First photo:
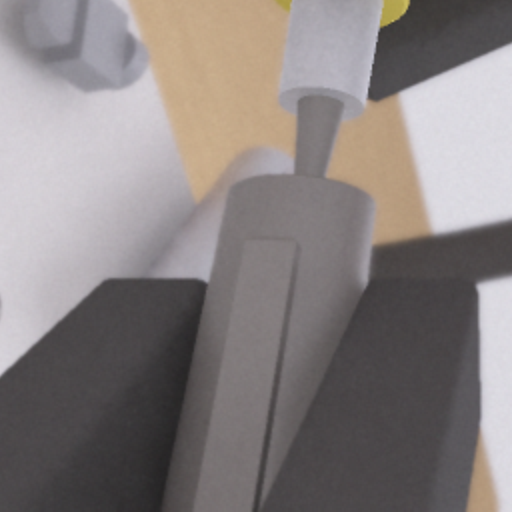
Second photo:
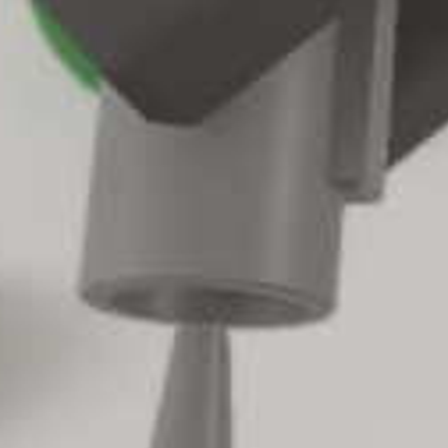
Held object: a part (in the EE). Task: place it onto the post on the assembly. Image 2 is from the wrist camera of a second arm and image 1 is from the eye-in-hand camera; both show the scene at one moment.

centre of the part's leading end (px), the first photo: [303, 197]
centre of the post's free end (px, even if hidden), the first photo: [308, 184]
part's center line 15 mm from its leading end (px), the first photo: [280, 341]
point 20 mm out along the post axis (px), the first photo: [277, 377]
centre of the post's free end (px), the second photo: [202, 331]
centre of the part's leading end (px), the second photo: [209, 307]
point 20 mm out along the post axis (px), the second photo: [231, 34]
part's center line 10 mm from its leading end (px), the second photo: [223, 156]
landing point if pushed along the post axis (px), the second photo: [206, 331]
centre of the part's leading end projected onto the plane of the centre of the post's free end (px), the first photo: [306, 184]
